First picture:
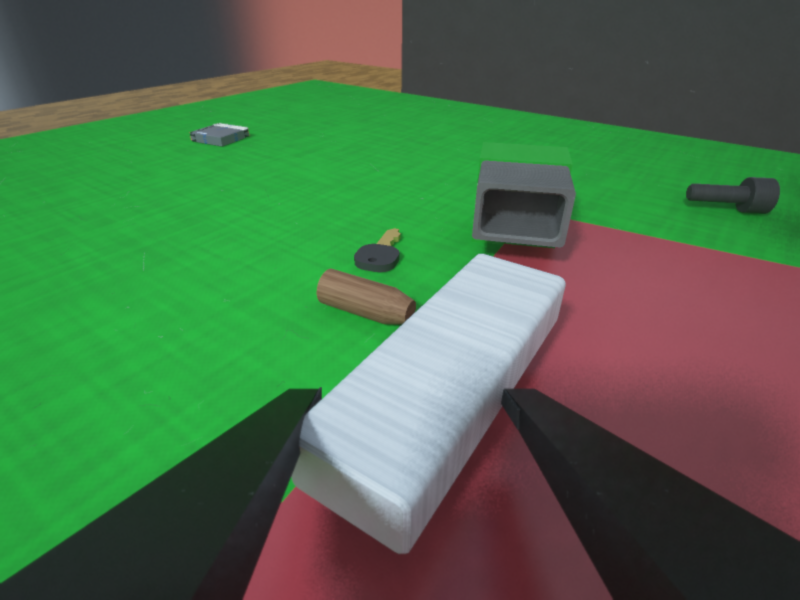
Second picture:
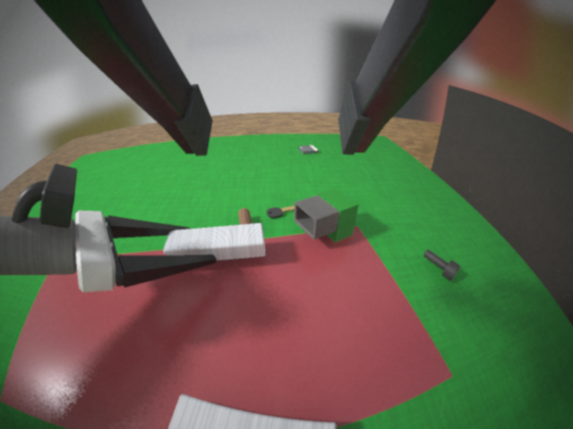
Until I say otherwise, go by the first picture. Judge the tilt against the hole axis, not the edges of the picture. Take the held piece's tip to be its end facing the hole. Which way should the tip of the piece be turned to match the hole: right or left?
Left

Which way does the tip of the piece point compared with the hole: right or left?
Right

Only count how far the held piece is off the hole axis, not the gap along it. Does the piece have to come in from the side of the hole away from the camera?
Yes

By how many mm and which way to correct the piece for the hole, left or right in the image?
2.1 mm right

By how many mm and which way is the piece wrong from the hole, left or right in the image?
2.1 mm left

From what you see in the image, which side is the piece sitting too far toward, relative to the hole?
The left
